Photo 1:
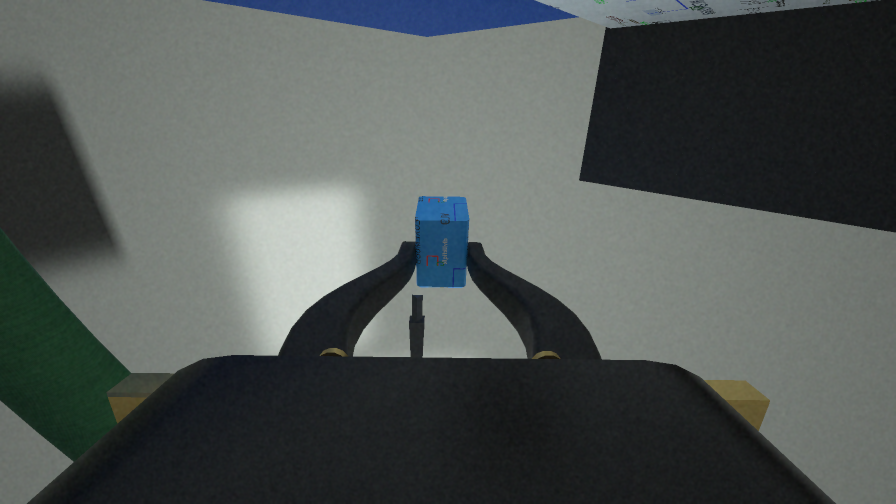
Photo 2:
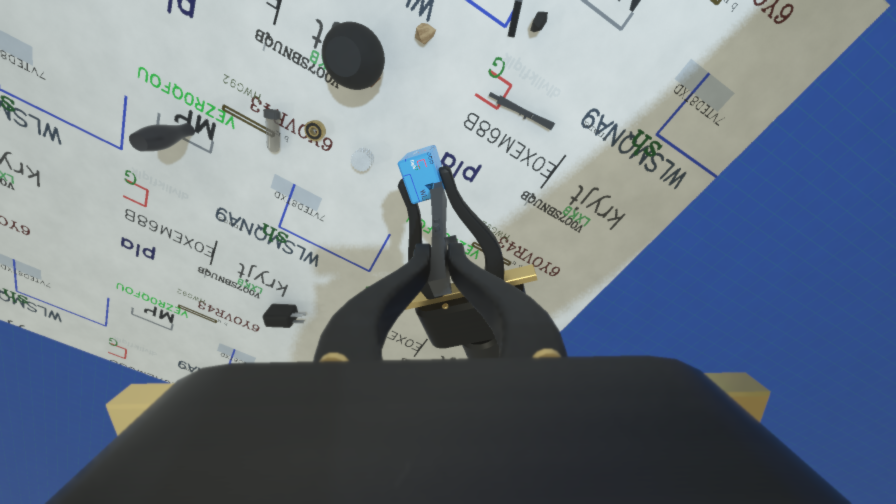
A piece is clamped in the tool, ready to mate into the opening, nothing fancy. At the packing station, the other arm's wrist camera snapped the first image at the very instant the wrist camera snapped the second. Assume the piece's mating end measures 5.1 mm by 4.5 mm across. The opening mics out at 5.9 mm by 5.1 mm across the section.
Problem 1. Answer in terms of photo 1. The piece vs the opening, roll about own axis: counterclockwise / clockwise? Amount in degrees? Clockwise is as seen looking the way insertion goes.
Hard to tell from this view: somewhere between 10° clockwise and 18° counterclockwise. A closer look or another angle would help.
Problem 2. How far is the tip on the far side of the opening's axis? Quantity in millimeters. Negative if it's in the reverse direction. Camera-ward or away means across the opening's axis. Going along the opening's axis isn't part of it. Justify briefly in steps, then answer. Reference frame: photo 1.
Photo 1: tip at (417, 295), opening at (432, 279)
Photo 2: tip at (438, 184), opening at (429, 186)
Let g be the gap along the axis, d the offset away from photo 1's camera, and s the offset to the right in photo 1
s ≈ -7.0 mm
In photo 1 it looks 7.8 mm out along the axis: 0.84 g - 0.55 d - 0.01 s = 7.8
In photo 2 it looks 4.0 mm across the axis (right is positive): -0.62 d - 0.79 s = 4.0
Solving: g = 10.8 mm, d = 2.5 mm
So: 2.5
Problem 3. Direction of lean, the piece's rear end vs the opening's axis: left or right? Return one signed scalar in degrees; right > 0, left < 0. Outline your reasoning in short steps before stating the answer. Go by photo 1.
Tip at (417, 295)
30 mm back along its center line: (416, 353)
If it were straight, that would be at (418, 343)
The difference has a component of 1.5 px left
At about 2.01 px/mm, that's 1.5 / 2.01 = 0.7 mm
Its rear end leans asin(0.7 / 30) = 1° that way, so its tip points right
So: -1
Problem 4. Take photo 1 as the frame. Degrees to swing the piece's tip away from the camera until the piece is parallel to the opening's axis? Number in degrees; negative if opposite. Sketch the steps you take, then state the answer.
Tip at (417, 295)
30 mm back along its center line: (416, 353)
If it were straight, that would be at (418, 343)
The difference has a component of 11.6 px toward the camera
At about 1.45 px/mm, that's 11.6 / 1.45 = 8.0 mm
Its rear end leans asin(8.0 / 30) = 15° that way, so its tip points away from the camera
So: -15
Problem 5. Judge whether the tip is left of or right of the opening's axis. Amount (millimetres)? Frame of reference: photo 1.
left, 7.0 mm
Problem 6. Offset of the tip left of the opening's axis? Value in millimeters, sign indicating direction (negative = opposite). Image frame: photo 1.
7.0
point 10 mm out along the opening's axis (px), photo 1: (432, 297)
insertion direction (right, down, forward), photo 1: [0.01, -0.87, -0.49]
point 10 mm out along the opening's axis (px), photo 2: (427, 190)
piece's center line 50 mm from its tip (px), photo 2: (439, 237)
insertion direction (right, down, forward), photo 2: [0.07, -0.43, 0.90]
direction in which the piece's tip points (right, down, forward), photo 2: [-0.02, -0.65, 0.76]
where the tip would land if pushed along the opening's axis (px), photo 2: (440, 179)
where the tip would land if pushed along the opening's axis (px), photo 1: (416, 276)
